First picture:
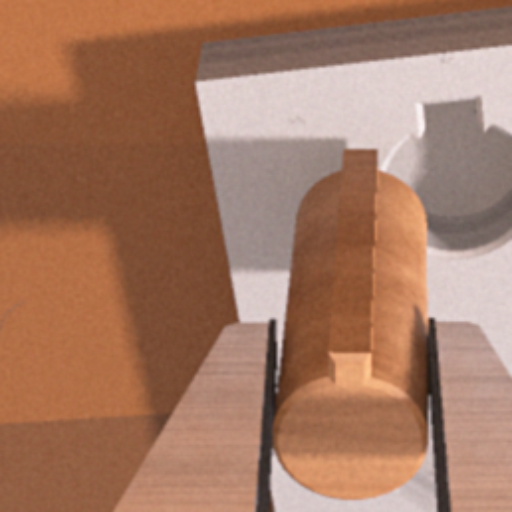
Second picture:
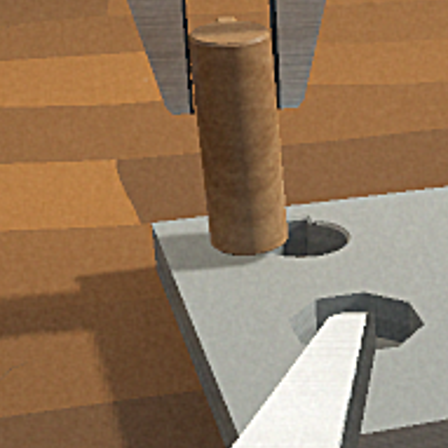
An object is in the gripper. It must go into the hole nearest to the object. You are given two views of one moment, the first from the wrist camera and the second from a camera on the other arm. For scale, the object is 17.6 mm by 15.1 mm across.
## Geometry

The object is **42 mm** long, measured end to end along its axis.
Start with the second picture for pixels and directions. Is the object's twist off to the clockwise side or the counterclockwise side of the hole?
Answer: clockwise

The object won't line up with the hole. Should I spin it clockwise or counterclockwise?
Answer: Spin it 7° counterclockwise.
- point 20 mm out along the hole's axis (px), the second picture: (299, 144)
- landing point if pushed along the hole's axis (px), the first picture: (360, 215)
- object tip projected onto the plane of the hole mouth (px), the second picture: (250, 249)
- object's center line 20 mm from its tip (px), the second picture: (240, 145)
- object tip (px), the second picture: (249, 240)
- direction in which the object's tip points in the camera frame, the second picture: [0.00, 0.88, 0.47]

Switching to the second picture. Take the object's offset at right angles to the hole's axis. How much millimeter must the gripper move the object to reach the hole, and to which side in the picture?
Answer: 10.8 mm to the right
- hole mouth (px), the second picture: (304, 238)
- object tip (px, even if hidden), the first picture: (360, 223)

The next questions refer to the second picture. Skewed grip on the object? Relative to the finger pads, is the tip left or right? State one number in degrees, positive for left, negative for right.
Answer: -2
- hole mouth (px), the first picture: (457, 190)
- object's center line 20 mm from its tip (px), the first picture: (356, 316)

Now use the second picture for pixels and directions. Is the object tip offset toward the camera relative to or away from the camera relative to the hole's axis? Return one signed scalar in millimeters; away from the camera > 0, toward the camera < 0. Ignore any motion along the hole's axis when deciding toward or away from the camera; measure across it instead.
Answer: -4.2

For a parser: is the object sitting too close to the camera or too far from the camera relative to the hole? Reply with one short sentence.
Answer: It is too close to the camera.

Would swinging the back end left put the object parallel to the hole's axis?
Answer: no

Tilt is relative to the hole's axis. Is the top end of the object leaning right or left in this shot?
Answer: Left.
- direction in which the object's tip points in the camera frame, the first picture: [0.06, -0.56, 0.83]
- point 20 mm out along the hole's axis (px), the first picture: (466, 280)
